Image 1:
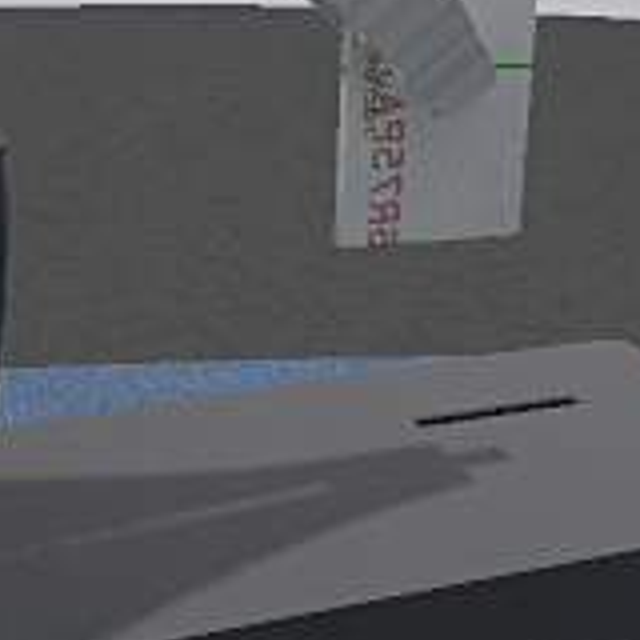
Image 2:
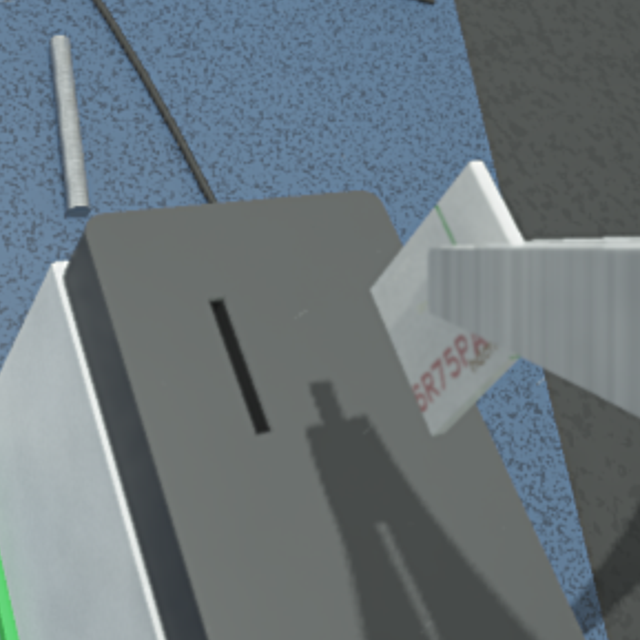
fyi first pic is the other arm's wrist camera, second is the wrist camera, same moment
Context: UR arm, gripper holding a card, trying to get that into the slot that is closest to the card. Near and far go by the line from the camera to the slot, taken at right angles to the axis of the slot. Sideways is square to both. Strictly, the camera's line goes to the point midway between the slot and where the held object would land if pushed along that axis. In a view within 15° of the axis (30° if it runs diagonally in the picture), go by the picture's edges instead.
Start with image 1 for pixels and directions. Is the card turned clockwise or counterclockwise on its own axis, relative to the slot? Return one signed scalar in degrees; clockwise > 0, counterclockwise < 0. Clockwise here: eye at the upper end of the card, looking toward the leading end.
+2
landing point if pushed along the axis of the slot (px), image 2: [323, 446]
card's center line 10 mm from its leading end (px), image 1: [432, 161]
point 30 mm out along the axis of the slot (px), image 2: [313, 266]
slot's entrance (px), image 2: [240, 363]
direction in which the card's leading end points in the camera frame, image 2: [-0.45, 0.64, 0.63]
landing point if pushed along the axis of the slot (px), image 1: [417, 454]
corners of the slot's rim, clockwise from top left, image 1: [414, 418], [570, 395], [580, 402], [422, 426]
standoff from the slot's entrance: 29 mm
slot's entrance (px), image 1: [498, 410]
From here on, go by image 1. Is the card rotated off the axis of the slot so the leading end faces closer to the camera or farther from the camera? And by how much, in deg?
1° closer
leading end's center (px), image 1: [427, 239]
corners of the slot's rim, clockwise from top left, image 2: [210, 300], [223, 298], [271, 430], [257, 433]
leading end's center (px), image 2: [405, 359]
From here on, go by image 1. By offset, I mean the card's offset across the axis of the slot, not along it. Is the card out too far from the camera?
No
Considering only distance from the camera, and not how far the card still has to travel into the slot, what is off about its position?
It is too close to the camera
